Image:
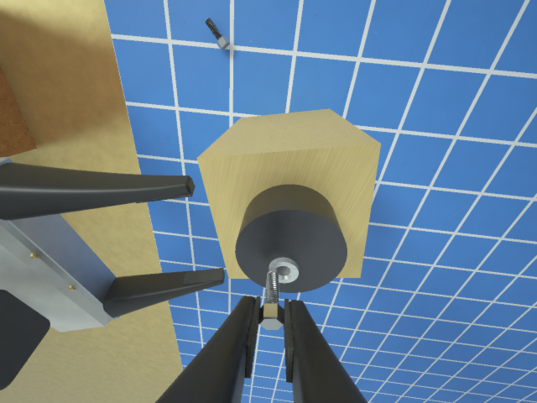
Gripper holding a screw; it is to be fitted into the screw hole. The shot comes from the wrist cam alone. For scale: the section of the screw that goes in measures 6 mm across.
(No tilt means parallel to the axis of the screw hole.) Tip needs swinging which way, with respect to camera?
Away from the camera.

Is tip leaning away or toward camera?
toward

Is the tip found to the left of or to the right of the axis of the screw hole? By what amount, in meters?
Left, 0.0052 m

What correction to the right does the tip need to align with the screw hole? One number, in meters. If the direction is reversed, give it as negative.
0.0052

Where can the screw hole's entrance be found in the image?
[283, 273]

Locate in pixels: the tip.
[272, 274]

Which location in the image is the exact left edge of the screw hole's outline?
[276, 272]

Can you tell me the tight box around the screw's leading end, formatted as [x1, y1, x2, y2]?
[266, 270, 278, 278]

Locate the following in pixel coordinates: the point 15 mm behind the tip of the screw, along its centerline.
[271, 304]

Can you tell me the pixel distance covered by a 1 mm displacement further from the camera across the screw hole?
1.4

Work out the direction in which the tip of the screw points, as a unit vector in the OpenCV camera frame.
[0.06, -0.54, 0.84]

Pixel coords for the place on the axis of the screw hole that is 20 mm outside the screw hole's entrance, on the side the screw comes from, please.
[283, 311]

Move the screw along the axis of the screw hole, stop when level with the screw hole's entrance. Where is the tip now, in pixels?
[272, 272]
